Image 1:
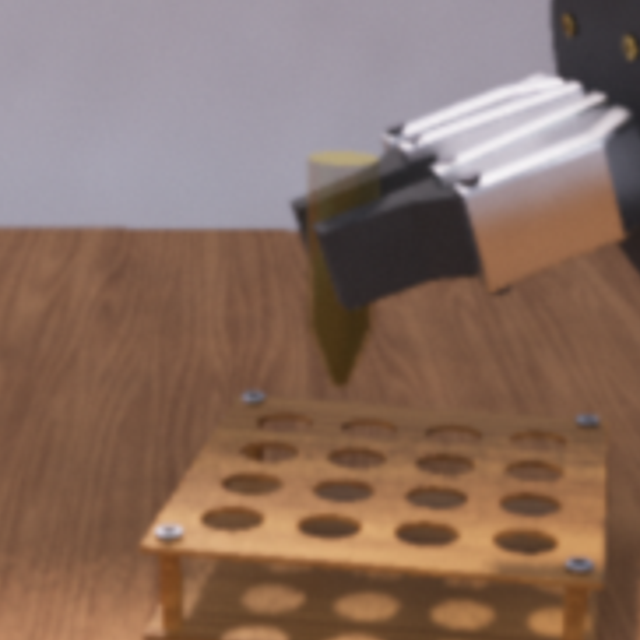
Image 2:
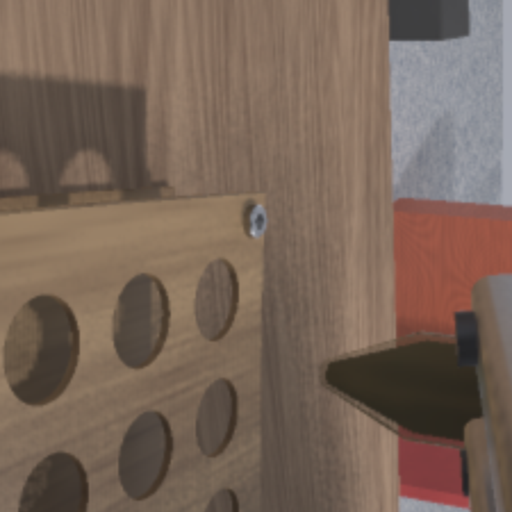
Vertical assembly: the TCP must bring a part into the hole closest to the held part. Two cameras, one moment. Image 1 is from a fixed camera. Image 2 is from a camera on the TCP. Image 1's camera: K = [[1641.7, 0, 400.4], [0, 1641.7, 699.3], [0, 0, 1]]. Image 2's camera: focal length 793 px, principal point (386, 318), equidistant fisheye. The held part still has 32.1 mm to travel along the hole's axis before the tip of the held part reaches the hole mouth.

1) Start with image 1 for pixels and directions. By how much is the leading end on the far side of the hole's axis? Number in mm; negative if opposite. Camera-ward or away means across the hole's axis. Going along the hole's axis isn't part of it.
2.7
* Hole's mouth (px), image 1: (329, 526)
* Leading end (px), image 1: (340, 385)
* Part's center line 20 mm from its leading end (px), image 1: (341, 295)
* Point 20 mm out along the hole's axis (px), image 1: (330, 442)
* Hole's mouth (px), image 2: (142, 321)
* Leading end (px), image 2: (324, 372)
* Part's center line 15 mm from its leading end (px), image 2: (429, 388)
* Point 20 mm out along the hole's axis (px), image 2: (253, 337)
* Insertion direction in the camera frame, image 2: [-0.94, -0.11, 0.33]
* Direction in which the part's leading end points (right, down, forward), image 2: [-0.94, -0.11, 0.33]
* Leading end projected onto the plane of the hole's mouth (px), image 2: (136, 342)
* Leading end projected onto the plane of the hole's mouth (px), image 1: (338, 521)
